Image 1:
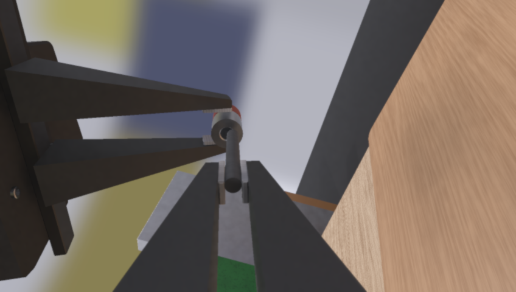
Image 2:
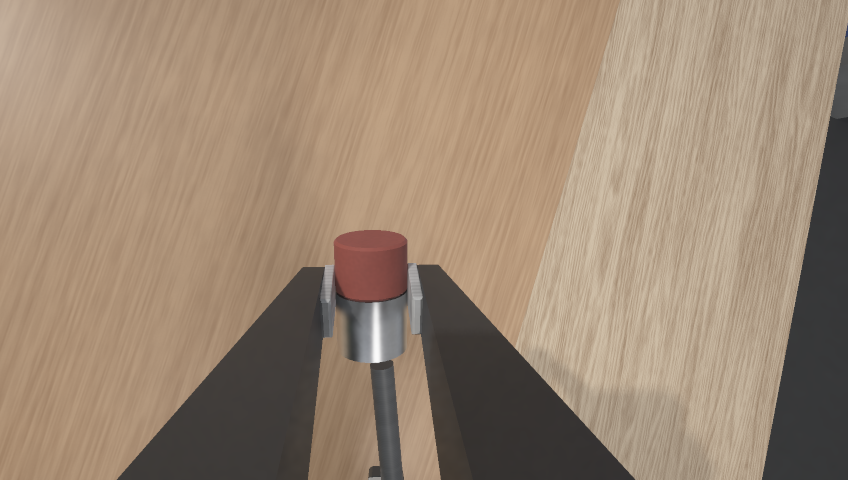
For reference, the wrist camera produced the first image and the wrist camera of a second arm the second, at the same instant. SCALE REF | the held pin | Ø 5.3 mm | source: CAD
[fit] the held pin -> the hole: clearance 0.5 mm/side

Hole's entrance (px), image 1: (227, 133)
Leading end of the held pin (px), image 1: (232, 135)
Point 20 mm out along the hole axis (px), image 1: (227, 152)
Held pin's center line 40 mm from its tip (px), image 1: (232, 174)
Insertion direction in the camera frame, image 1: [-0.09, -0.42, 0.90]
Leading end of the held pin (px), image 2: (381, 364)
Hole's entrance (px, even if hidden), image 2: (372, 345)
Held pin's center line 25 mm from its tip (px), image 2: (390, 458)
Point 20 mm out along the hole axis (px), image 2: (373, 425)
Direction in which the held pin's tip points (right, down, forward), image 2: [-0.06, -0.96, -0.26]
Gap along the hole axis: 6.0 mm
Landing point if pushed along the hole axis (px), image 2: (381, 339)
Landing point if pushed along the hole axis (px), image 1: (232, 130)

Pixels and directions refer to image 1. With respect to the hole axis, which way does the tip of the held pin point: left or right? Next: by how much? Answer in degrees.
Right, 1 degree

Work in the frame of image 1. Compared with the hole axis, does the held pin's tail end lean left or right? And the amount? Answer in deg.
Left, 1 degree

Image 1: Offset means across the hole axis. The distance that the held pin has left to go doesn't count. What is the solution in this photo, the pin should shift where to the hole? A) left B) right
A

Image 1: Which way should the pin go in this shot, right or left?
It should go left.

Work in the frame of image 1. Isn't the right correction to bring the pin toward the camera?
No

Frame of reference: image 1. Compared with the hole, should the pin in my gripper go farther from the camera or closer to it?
It should go farther from the camera.

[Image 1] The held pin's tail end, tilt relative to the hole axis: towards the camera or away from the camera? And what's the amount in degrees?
Towards, 4 degrees

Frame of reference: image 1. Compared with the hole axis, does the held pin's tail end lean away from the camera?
No
